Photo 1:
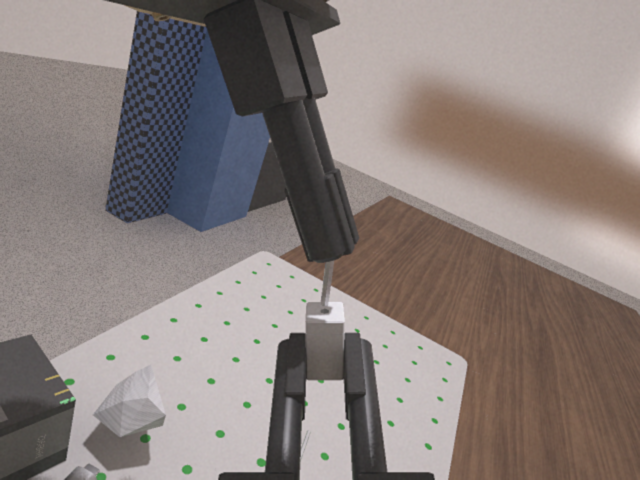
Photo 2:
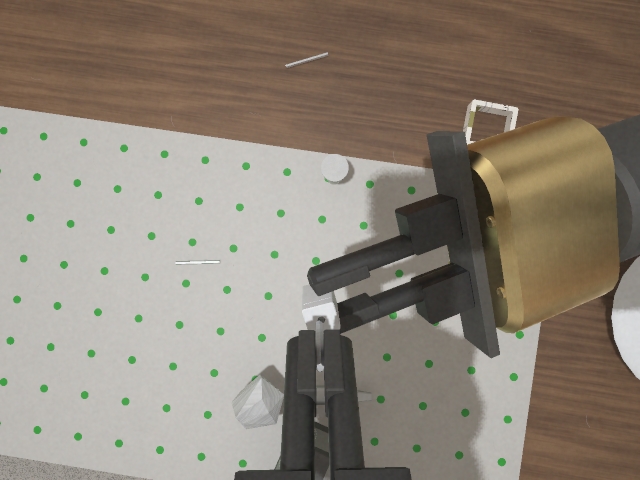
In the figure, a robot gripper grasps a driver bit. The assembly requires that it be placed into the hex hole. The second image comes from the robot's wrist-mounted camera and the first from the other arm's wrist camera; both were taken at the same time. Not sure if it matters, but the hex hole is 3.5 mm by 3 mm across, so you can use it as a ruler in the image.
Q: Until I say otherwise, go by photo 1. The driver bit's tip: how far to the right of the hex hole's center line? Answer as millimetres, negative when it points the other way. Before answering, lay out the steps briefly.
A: Leading end at (324, 304), hex hole at (324, 311)
Gap along the axis ≈ 2.1 mm
Pushed straight in, it lands at (324, 309)
Its miss has a component of 0.4 px left
Scale that way ≈ 2.9 px/mm
Offset = 0.4 / 2.9 = 0.1 mm
=> -0.1
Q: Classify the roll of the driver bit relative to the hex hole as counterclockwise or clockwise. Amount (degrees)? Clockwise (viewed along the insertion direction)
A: Can't tell exactly from this view: somewhere between 14° clockwise and 18° counterclockwise. I'd look again from closer, or from another side.
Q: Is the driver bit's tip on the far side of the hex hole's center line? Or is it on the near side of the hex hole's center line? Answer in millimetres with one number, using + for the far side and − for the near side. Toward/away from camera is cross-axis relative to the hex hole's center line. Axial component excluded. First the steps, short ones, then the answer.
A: Photo 1: leading end at (324, 304), hex hole at (324, 311)
Photo 2: leading end at (318, 323), hex hole at (321, 320)
Let g be the gap along the axis, d the offset away from photo 1's camera, and s the offset to the right in photo 1
s ≈ -0.2 mm
In photo 1 it looks 2.4 mm out along the axis: 0.86 g + 0.51 d = 2.4
In photo 2 it looks -1.1 mm across the axis (right is positive): -0.98 d - 0.2 s = -1.1
Solving: g = 2.1 mm, d = 1.2 mm
=> 1.2
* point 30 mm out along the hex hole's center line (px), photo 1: (324, 228)
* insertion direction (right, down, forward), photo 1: [0.00, 0.93, 0.36]
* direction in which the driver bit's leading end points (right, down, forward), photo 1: [-0.11, 0.92, 0.37]
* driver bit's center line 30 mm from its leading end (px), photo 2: (319, 358)
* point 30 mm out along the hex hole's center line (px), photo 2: (324, 362)
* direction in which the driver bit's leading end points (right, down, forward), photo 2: [-0.01, -0.20, 0.98]
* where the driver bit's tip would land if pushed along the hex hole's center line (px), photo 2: (318, 321)
